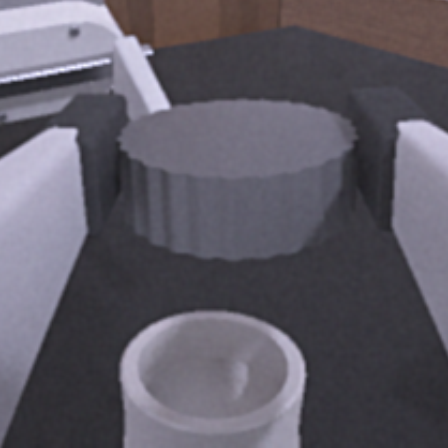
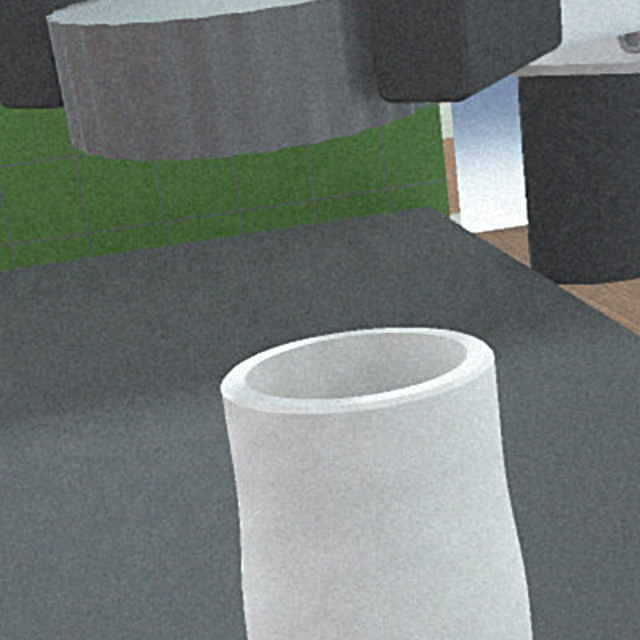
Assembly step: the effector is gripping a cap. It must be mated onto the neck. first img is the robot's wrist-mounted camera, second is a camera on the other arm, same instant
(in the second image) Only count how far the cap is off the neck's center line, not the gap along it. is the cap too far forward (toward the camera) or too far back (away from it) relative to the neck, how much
too far forward, 6.1 mm
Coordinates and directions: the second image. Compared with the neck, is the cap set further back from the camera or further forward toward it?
Further forward
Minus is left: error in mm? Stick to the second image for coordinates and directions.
-8.2 mm
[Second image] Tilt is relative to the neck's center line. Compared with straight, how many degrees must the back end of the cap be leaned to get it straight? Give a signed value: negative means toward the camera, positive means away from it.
+6°
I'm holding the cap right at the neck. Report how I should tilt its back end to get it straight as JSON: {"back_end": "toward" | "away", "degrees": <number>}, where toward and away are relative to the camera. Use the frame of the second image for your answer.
{"back_end": "away", "degrees": 6}
